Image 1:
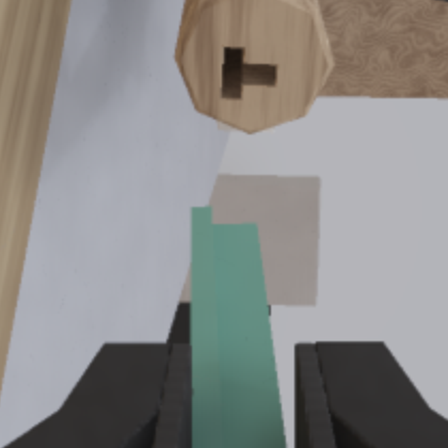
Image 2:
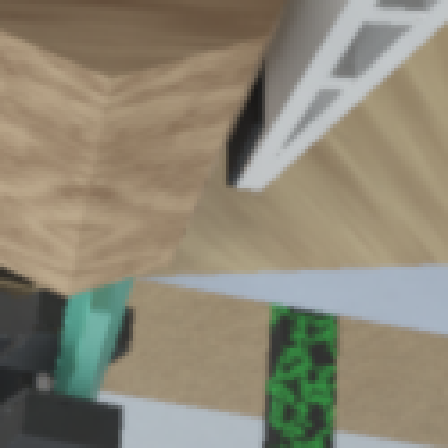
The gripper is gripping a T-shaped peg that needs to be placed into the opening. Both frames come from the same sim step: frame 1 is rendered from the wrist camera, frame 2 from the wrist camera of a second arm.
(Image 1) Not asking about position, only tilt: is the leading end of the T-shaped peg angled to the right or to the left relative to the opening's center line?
left

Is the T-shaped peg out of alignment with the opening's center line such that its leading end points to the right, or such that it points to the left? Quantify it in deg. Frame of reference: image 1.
left, 3 degrees
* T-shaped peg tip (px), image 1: (224, 231)
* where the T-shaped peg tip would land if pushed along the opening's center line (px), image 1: (227, 100)
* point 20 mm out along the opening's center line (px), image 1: (250, 110)

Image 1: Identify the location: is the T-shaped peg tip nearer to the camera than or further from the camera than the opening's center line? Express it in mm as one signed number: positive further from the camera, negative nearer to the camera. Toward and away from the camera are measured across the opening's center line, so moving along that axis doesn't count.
6

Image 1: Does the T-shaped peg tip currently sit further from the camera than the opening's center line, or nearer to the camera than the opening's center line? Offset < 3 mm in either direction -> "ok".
further

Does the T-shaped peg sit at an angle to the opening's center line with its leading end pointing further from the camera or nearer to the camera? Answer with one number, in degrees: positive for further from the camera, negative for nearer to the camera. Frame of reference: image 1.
0
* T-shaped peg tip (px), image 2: (103, 284)
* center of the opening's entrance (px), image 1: (249, 74)
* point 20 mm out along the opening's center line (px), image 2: (83, 225)
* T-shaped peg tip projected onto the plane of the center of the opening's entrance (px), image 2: (144, 141)

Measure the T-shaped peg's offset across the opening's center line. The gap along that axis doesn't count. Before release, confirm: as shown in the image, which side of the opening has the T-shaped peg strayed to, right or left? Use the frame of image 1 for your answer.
Left

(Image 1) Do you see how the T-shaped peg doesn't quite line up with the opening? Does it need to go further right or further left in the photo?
It needs to go further right.
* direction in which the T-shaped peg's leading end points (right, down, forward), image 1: [-0.03, -0.49, 0.87]
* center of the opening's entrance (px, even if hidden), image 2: (95, 167)
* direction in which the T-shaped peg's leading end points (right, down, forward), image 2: [0.03, -0.44, -0.90]
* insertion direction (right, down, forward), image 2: [0.03, -0.39, -0.92]
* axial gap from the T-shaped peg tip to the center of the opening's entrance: 57 mm
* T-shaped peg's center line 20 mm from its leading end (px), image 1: (229, 302)

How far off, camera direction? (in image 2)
5 mm too far from the camera.

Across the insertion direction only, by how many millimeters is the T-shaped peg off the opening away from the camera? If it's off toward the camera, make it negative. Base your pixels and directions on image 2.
+5 mm
